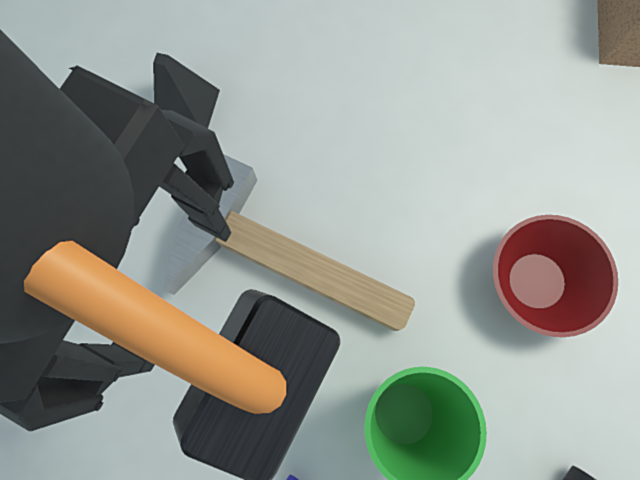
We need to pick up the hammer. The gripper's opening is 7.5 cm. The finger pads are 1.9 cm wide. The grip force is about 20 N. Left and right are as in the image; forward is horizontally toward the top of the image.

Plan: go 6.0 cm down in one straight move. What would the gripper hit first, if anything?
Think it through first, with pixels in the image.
Path of the gripper's tip: [176, 291] to [201, 302]
Height above the table: 12.1 cm to 6.1 cm
Nothing is in the way.
Answer: Nothing
